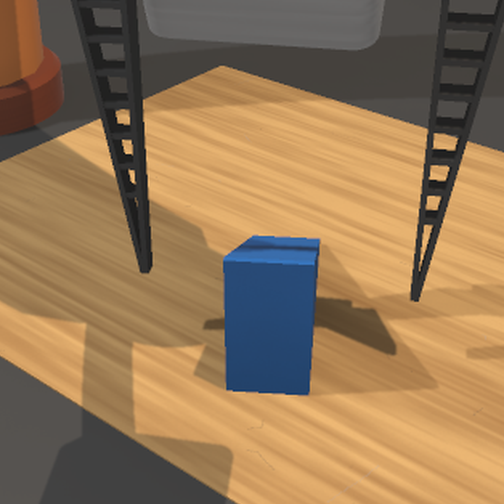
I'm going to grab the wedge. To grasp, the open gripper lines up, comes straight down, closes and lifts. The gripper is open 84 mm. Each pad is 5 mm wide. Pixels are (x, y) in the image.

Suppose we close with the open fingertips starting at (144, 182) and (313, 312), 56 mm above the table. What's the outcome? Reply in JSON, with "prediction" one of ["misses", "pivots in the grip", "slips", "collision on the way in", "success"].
{"prediction": "misses"}
